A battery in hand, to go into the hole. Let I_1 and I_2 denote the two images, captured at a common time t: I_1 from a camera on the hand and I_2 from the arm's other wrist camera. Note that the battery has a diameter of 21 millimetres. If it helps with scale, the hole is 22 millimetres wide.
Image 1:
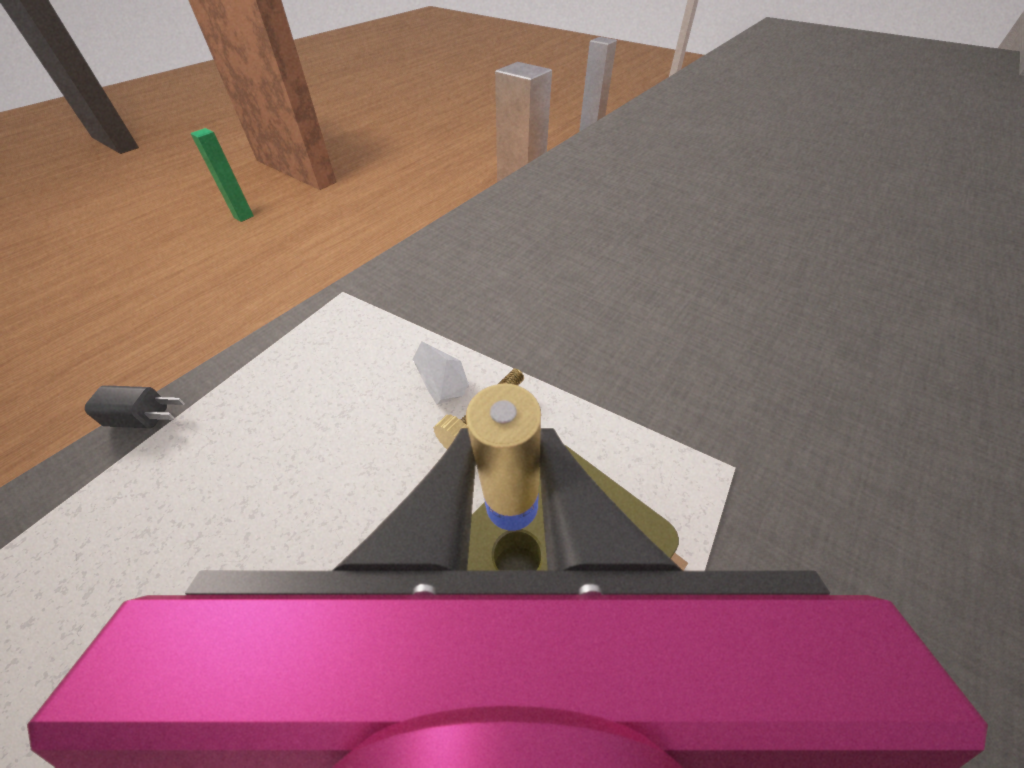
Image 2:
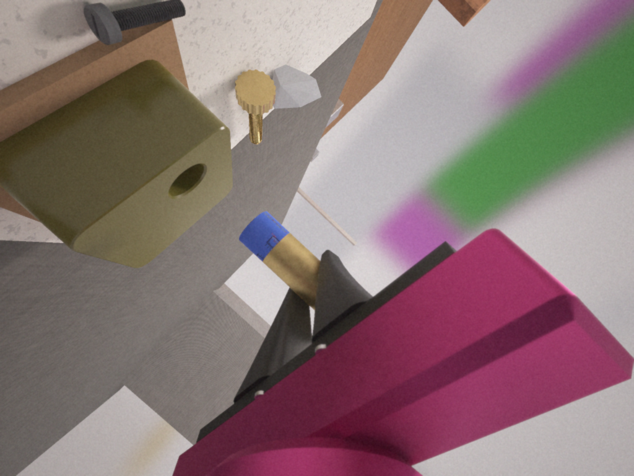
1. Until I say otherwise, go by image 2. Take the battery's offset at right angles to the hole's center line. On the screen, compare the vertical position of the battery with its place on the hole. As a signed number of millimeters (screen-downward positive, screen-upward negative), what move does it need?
+6.1 mm
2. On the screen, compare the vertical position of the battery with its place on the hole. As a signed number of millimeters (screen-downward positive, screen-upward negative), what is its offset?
-6.1 mm
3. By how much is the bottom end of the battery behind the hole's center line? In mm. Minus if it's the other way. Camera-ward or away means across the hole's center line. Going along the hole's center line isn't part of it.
4.6
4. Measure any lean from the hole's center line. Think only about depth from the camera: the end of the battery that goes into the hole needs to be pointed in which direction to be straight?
Toward the camera
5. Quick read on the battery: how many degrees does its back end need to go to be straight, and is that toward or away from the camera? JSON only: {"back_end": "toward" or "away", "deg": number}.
{"back_end": "away", "deg": 4}
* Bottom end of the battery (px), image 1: (512, 504)
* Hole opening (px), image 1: (517, 554)
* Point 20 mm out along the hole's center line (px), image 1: (518, 538)
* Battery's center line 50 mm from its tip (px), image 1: (506, 447)
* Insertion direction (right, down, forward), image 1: [0.00, 0.64, 0.77]
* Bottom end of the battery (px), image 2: (253, 225)
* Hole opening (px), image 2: (188, 181)
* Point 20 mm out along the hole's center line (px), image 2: (218, 209)
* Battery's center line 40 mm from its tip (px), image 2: (308, 277)
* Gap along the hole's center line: 37.6 mm
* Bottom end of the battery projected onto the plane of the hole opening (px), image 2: (200, 175)
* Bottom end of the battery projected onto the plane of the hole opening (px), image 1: (511, 538)
